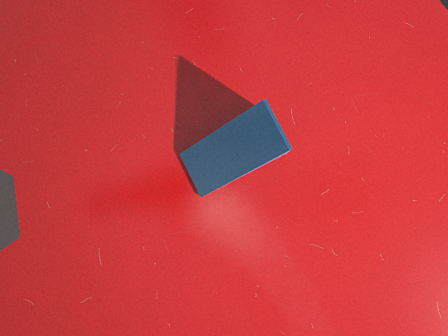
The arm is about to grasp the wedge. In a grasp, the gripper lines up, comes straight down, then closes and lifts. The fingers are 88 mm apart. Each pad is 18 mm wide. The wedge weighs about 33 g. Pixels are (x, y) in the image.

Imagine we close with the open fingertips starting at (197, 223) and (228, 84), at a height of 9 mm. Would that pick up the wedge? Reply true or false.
false
